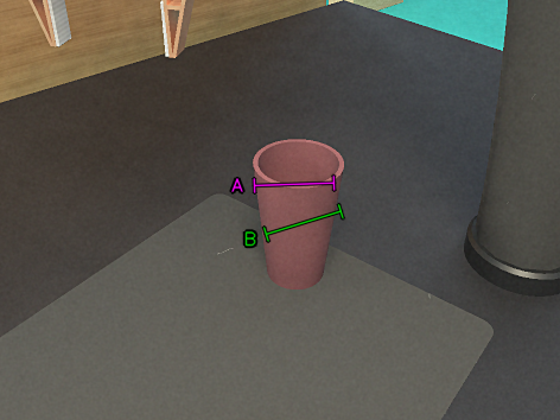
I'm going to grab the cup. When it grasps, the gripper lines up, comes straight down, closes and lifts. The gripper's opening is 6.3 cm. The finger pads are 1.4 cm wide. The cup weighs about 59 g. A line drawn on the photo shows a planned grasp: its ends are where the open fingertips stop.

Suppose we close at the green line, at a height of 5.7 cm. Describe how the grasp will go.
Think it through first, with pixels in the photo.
Open fingertips: [266, 234] and [340, 211]
Way in: a finger hits the cup at [340, 156].
Answer: A finger hits the cup on the way in.
